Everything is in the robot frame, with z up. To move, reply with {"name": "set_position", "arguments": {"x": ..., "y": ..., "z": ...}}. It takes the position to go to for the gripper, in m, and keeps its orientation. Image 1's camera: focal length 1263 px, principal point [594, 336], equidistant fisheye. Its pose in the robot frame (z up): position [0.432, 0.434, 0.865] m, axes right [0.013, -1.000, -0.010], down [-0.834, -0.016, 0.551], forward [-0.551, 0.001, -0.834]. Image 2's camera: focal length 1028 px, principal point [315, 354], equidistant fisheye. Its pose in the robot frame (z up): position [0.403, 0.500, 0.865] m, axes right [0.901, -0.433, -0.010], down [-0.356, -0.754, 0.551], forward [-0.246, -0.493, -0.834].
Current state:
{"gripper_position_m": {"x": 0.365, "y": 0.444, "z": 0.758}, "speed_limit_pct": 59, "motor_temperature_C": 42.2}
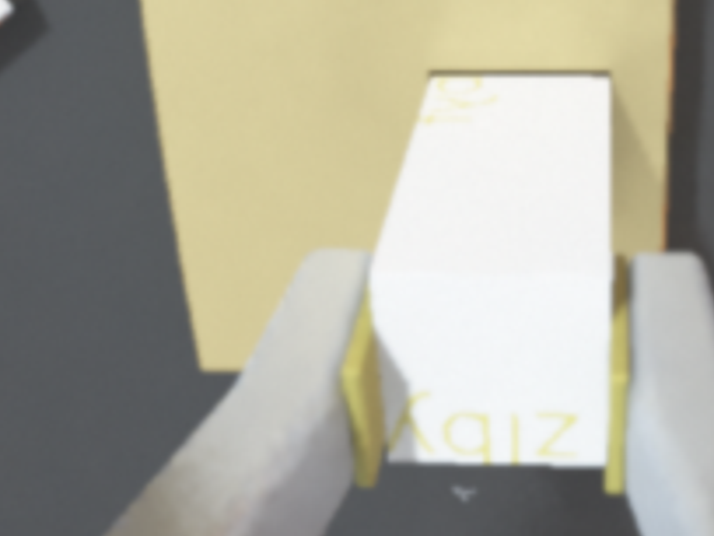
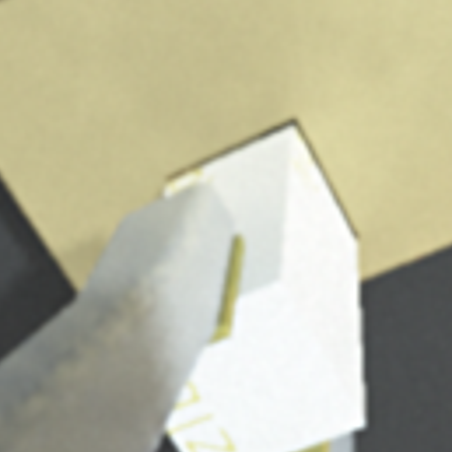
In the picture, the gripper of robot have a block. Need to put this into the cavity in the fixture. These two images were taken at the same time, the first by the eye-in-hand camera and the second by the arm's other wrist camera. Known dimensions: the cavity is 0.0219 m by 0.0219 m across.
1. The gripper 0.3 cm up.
{"name": "set_position", "arguments": {"x": 0.365, "y": 0.444, "z": 0.761}}
